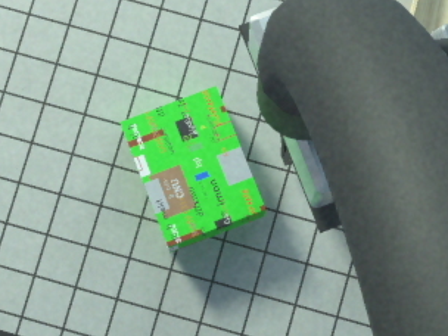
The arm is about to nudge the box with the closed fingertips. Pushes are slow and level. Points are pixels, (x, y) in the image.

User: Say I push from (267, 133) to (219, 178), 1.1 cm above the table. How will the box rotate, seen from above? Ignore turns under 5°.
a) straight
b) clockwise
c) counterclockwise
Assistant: b
